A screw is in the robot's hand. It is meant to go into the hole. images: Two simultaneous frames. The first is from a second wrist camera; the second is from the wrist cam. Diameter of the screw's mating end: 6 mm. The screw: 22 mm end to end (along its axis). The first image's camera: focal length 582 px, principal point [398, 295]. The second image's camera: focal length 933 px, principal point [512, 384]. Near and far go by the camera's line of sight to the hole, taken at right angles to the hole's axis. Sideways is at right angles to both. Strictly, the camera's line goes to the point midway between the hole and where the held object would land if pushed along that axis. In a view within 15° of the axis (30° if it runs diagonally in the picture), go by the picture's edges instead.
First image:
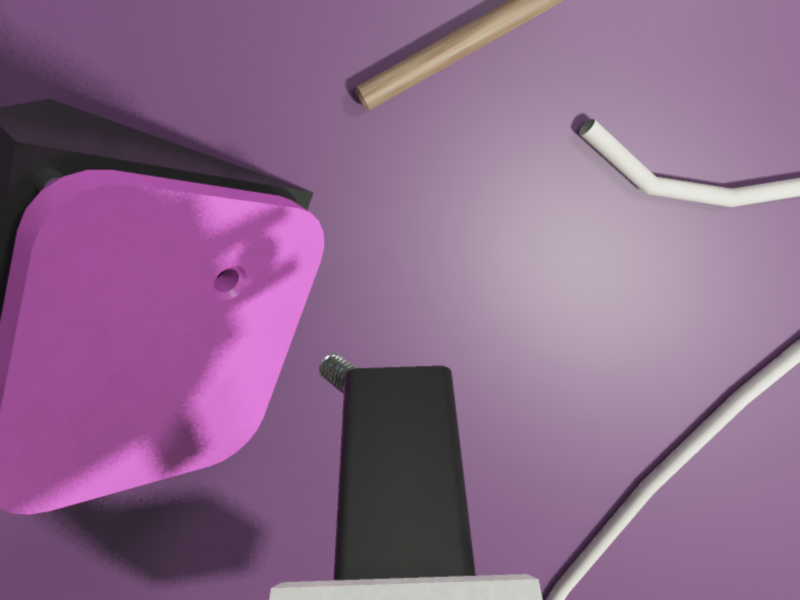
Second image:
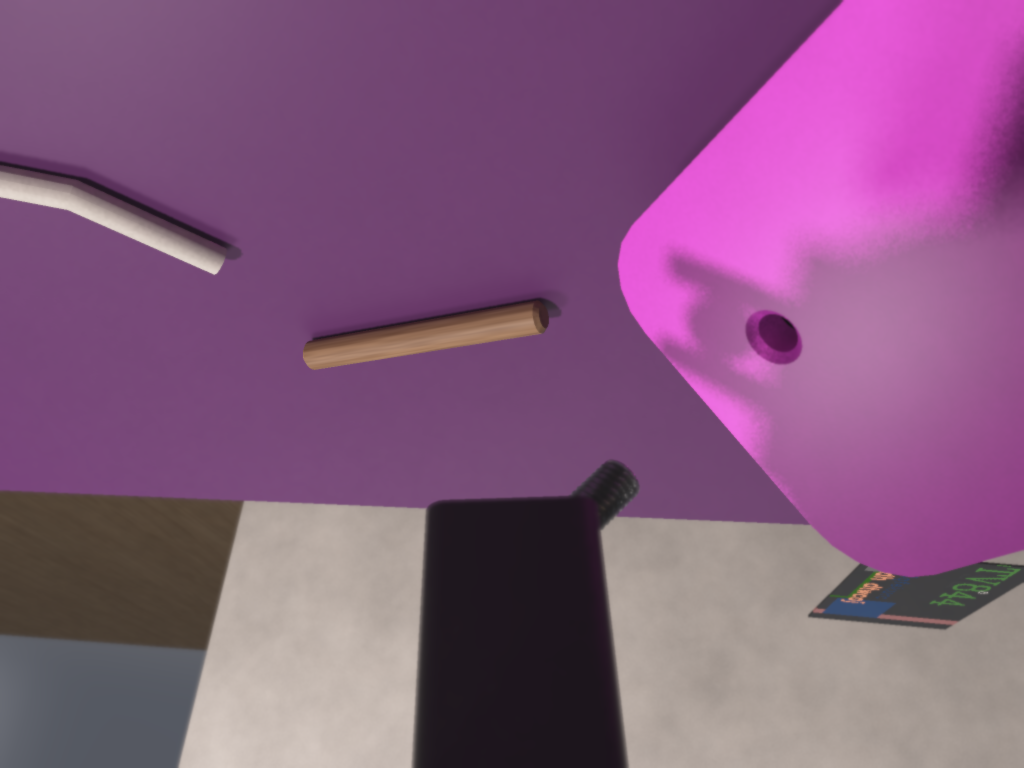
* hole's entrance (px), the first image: [230, 283]
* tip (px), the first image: [329, 364]
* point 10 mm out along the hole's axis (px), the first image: [253, 303]
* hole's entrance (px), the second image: [773, 337]
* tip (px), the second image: [622, 477]
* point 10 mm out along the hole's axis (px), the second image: [738, 372]
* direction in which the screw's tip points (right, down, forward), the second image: [0.67, -0.55, 0.50]
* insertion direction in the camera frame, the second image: [0.66, -0.52, 0.54]
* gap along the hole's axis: 37 mm
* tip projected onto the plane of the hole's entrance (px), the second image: [768, 335]
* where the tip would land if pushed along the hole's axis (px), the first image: [233, 281]
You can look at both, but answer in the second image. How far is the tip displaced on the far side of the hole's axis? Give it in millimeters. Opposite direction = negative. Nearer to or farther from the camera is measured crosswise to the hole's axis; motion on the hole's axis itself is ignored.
0
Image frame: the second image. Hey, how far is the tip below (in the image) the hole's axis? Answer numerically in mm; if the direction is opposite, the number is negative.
-1
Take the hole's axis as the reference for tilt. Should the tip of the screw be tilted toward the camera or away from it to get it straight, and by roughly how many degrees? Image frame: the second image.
Away from the camera, 3°
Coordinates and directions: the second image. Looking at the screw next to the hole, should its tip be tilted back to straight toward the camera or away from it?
Its tip should be tilted back away from the camera.
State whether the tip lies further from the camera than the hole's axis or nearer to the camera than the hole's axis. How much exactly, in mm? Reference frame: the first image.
0 mm
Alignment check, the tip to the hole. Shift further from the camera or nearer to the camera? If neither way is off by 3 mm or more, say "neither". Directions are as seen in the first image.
neither
